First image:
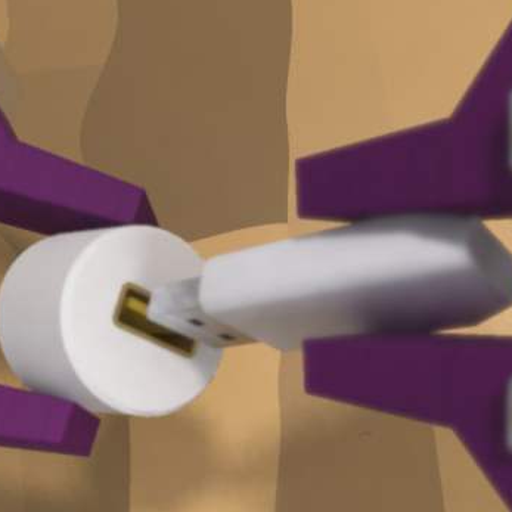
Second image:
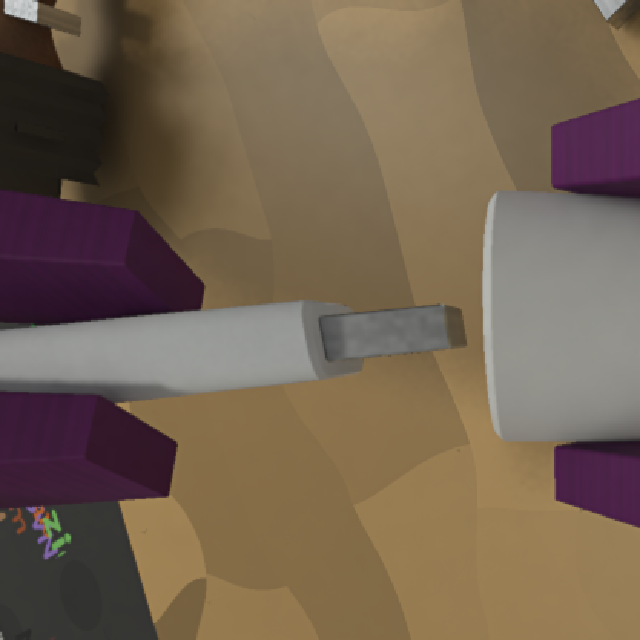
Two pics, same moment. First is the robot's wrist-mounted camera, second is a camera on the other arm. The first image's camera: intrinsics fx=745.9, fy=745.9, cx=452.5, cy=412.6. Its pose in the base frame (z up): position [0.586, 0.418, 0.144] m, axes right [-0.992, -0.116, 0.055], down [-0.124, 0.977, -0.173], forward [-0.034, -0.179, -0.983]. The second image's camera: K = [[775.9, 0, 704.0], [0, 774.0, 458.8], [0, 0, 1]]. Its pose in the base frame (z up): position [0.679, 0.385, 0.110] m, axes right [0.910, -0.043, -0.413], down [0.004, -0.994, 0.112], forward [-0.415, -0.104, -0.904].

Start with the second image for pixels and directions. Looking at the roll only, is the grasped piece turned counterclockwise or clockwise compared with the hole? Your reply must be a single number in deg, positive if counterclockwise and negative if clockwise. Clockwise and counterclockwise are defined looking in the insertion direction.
1

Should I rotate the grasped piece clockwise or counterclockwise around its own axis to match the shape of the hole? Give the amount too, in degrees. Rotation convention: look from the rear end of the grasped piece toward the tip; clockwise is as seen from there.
1° clockwise

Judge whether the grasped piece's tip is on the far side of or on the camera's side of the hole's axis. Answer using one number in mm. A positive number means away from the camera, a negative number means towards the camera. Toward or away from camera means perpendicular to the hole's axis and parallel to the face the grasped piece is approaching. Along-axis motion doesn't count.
0.6

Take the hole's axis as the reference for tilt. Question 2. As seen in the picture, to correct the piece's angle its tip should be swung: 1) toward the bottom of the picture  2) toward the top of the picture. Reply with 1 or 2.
1

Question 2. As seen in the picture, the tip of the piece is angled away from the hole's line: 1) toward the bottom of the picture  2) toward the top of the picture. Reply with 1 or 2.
2

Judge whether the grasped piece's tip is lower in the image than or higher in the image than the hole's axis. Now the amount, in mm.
0.6 mm lower

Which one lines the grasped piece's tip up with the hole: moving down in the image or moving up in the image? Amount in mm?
0.6 mm up

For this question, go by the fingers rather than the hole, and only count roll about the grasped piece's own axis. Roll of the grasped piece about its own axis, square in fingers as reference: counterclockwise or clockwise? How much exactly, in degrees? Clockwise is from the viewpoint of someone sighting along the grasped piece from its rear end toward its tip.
25° clockwise

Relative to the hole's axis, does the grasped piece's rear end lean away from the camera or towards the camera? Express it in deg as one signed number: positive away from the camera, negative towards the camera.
0
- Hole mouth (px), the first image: [160, 321]
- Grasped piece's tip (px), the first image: [185, 319]
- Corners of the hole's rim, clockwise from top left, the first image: [127, 286], [199, 322], [190, 354], [116, 320]
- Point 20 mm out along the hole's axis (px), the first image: [263, 321]
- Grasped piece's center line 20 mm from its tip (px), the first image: [296, 298]
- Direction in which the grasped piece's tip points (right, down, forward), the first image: [-0.87, 0.06, 0.50]
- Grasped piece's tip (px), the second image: [456, 326]
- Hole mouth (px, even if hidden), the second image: [497, 322]
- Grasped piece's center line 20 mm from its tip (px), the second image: [258, 347]
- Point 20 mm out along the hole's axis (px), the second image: [297, 317]
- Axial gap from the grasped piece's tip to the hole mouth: 4.3 mm
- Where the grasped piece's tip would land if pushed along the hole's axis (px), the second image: [497, 327]
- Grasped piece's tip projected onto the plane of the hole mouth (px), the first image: [164, 319]
